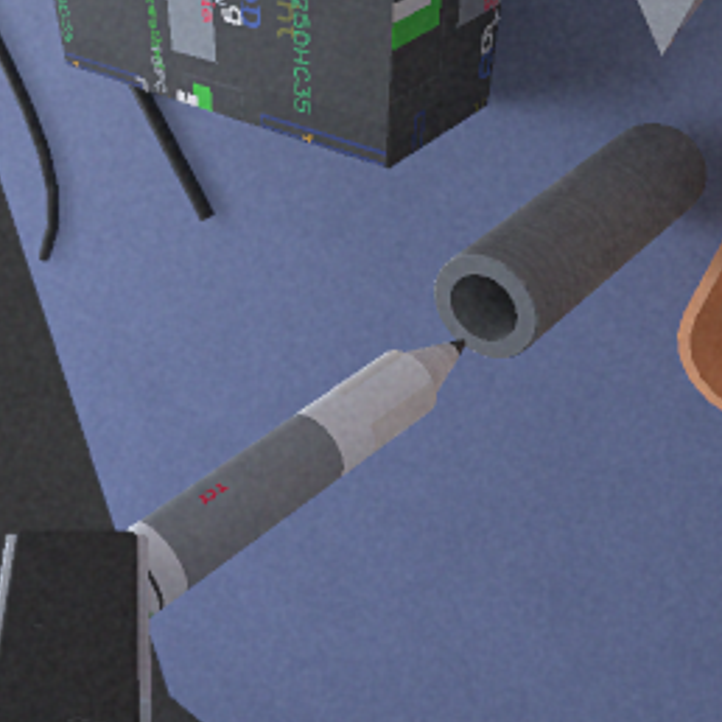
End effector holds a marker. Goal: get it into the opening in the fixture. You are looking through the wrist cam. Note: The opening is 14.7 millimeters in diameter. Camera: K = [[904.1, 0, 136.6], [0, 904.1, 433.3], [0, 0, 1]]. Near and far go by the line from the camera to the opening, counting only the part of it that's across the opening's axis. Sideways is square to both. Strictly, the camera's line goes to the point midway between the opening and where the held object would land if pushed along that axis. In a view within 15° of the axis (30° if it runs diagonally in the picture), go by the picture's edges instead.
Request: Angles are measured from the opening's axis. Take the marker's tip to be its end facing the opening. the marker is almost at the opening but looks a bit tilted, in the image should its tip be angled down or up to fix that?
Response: its tip should be angled up.
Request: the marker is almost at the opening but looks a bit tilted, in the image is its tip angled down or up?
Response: its tip is angled down.
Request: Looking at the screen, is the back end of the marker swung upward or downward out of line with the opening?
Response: upward
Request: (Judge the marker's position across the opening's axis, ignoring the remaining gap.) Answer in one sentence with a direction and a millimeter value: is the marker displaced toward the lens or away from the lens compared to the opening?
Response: It is displaced 2.6 mm toward the lens.
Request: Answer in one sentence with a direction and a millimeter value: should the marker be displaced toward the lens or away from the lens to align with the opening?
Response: It should be displaced 2.6 mm away from the lens.
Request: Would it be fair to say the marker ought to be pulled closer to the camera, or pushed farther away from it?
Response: pushed
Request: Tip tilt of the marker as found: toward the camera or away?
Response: As found, the tip is tilted 2° toward the camera.
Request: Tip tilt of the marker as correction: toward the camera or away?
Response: As correction, the tip should be tilted 2° away from the camera.
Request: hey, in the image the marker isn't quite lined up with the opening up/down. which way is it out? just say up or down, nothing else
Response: down
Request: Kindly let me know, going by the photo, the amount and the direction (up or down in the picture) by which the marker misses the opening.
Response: Down, 2.8 mm
